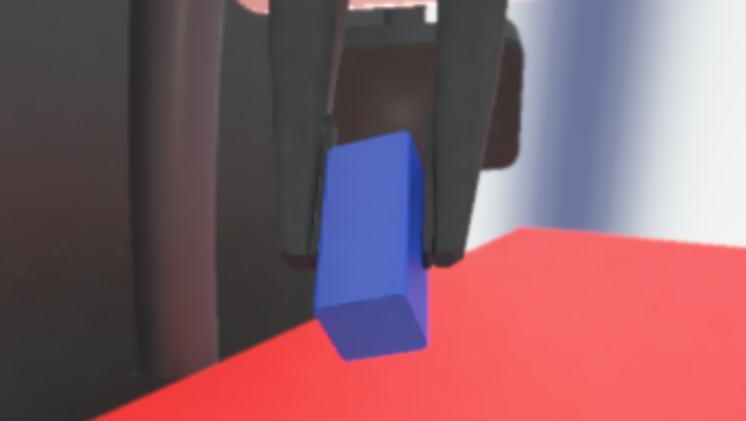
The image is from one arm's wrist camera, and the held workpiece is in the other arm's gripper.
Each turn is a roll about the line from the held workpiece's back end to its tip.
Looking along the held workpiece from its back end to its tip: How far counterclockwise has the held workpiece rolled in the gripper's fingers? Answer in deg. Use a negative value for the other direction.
-14
